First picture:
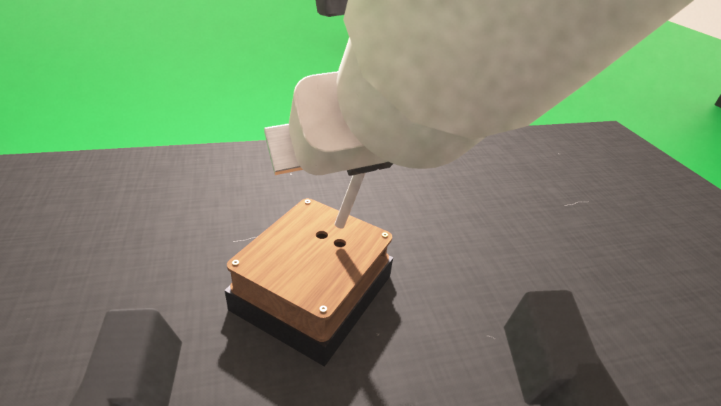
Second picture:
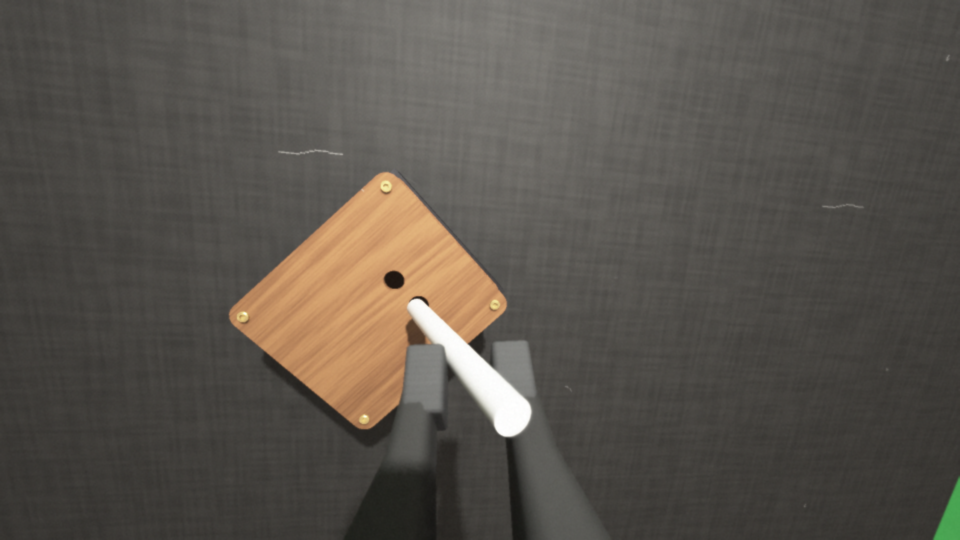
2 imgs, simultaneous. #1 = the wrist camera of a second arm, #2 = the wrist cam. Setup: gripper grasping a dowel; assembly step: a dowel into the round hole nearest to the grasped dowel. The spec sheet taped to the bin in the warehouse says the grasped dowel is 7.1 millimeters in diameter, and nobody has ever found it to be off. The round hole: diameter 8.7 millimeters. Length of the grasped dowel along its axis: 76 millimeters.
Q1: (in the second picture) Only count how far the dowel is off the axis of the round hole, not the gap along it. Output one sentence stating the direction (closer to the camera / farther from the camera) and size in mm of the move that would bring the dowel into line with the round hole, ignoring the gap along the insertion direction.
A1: Move it 3 mm farther from the camera.
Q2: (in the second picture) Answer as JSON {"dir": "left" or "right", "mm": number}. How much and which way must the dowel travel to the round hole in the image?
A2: {"dir": "right", "mm": 1}
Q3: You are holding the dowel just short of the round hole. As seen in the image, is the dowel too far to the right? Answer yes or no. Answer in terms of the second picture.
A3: No
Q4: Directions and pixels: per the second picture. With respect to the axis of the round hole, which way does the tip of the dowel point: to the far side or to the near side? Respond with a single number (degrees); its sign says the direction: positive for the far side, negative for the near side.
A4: 6
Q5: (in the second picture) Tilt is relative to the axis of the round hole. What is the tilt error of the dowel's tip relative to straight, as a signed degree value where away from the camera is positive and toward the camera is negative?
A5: +6°
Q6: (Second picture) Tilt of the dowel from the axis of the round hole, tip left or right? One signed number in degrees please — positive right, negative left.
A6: -16
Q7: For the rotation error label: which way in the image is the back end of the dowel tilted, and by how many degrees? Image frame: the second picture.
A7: Right, 16°
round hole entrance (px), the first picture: (339, 243)
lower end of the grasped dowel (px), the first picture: (339, 225)
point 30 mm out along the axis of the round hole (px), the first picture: (342, 208)
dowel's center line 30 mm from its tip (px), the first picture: (353, 187)
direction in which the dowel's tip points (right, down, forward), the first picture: [-0.33, 0.82, 0.46]
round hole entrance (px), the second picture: (418, 305)
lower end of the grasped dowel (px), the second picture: (416, 308)
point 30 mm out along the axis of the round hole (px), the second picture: (413, 332)
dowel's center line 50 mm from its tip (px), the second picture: (461, 359)
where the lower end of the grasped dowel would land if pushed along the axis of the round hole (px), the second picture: (418, 298)
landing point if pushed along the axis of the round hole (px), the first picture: (338, 240)
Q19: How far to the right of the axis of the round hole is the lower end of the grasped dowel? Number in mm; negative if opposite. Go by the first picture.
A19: -1
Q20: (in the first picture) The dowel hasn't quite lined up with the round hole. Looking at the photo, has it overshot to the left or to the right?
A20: It has overshot to the left.
